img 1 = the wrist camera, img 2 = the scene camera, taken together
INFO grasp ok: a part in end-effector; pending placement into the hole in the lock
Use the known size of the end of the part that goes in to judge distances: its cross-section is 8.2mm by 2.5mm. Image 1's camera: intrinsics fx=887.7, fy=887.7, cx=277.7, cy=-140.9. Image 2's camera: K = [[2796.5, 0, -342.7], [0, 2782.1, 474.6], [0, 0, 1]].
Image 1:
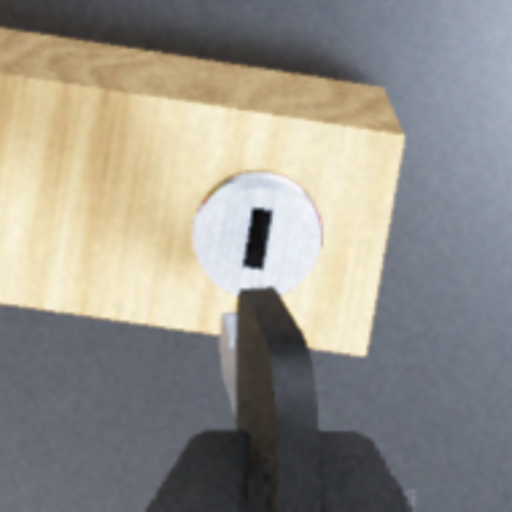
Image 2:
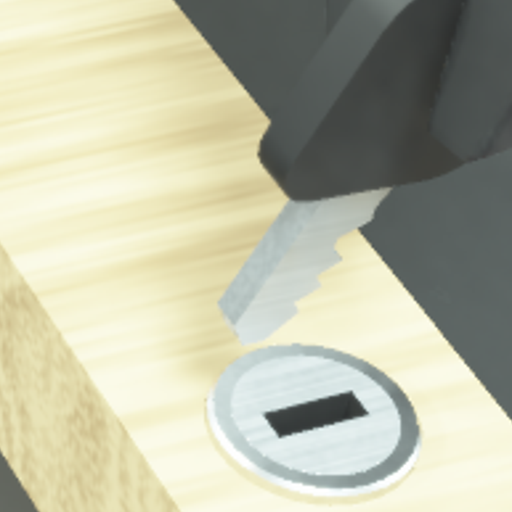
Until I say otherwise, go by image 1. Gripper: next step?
Tilt the part's back end 9 degrees left and 14 degrees away from the camera, pivoting on its tip. Twist it 9 degrees clockwise, as seen from its back end. Move the part 3.4 mm right and 7.2 mm towards the camera. Then slide it straight in.
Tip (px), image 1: (229, 331)
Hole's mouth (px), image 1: (257, 238)
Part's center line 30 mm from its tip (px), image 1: (272, 443)
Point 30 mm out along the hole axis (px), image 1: (257, 381)
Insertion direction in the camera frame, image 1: [-0.02, -0.06, 1.00]
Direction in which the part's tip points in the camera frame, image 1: [-0.19, 0.16, 0.97]
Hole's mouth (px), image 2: (315, 414)
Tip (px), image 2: (244, 331)
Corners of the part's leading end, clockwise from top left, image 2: (225, 322), (246, 318), (263, 340), (242, 345)
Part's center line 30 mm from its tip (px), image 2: (435, 63)
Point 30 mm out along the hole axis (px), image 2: (399, 139)
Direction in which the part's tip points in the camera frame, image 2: [-0.32, 0.63, 0.71]
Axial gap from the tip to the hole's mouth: 9.7 mm
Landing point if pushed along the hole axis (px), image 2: (222, 415)
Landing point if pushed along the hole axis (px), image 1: (231, 289)
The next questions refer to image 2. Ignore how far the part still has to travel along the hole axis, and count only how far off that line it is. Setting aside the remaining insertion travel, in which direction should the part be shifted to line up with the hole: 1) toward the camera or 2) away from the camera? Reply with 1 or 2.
2
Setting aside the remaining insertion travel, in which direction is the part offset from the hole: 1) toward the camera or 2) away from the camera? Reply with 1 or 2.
1
